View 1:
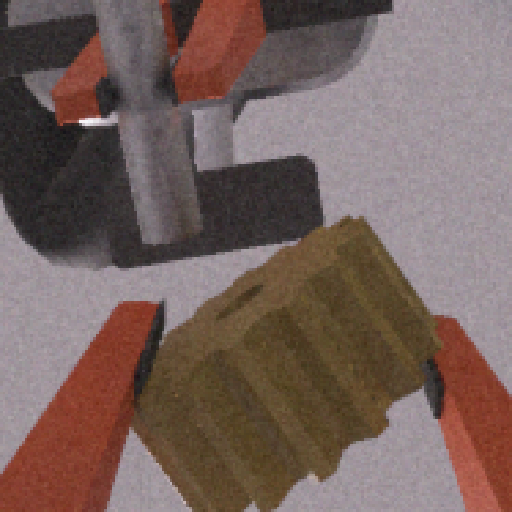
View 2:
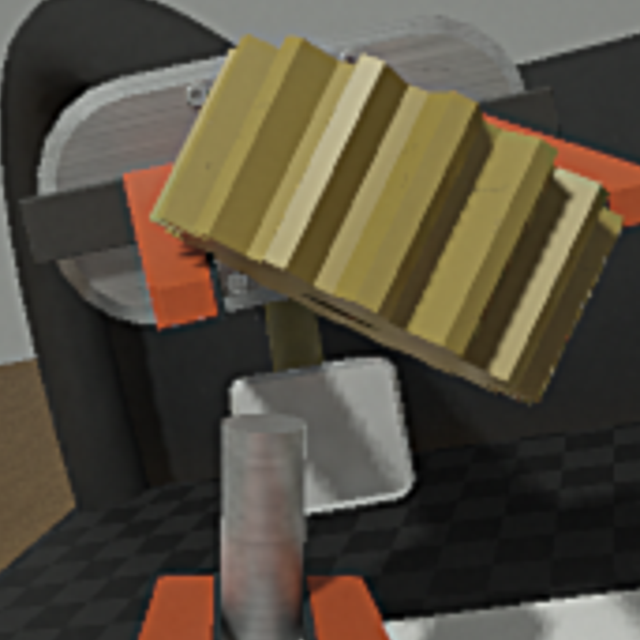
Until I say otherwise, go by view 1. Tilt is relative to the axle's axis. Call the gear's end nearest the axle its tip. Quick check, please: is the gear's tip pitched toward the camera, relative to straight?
No
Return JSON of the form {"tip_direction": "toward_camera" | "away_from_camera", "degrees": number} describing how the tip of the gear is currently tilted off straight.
{"tip_direction": "away_from_camera", "degrees": 11}
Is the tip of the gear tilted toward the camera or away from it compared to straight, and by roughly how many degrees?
Away from the camera, 11°
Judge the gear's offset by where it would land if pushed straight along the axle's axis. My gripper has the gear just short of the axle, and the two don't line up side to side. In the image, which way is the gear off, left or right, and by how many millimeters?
Right, 8.1 mm
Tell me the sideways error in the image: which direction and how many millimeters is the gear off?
Right, 8.1 mm
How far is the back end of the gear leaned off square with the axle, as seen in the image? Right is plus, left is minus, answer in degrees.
24°
